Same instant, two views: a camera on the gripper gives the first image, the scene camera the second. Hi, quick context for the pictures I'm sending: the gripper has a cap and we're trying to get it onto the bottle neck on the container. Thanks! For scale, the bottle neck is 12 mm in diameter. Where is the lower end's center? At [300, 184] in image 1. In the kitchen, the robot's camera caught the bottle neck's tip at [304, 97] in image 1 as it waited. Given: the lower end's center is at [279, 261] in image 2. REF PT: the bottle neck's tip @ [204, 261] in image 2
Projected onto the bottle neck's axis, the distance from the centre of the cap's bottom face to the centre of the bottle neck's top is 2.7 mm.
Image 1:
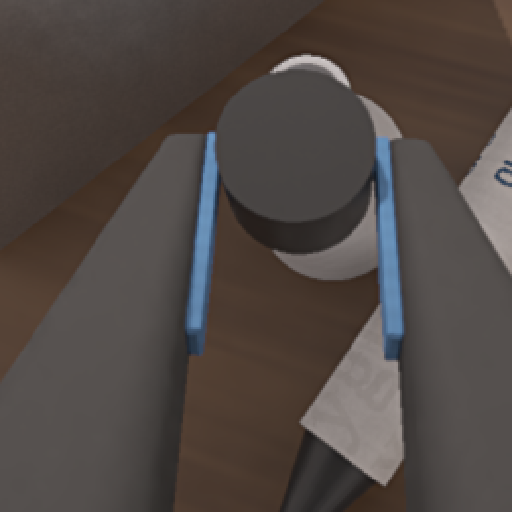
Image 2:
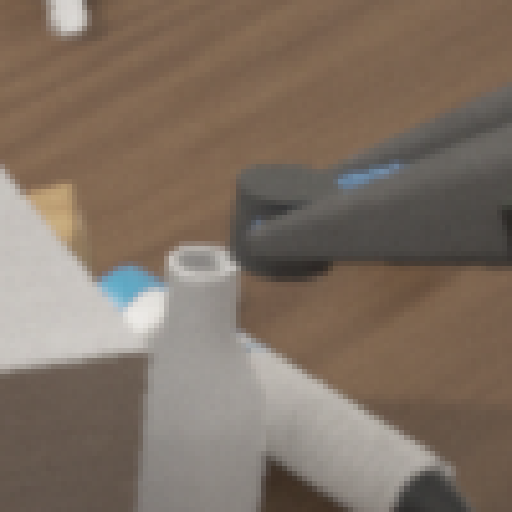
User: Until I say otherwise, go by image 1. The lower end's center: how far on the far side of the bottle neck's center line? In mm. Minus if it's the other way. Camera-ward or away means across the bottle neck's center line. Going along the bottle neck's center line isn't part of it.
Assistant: -12

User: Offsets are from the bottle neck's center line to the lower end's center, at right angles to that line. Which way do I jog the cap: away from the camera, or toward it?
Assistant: away

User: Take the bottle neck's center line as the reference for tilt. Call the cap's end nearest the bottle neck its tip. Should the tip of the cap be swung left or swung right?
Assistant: It should be swung right.
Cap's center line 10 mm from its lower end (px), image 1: [296, 156]
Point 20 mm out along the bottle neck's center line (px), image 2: [214, 154]
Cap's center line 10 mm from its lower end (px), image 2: [286, 206]
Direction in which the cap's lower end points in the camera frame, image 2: [-0.16, 0.95, 0.27]
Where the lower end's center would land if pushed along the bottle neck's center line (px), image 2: [278, 275]
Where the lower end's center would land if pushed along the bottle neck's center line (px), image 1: [302, 191]

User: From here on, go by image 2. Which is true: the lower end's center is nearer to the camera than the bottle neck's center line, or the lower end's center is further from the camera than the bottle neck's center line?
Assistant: Nearer

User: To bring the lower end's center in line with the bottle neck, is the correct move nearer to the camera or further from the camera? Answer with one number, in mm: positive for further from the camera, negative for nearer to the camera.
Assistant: 3
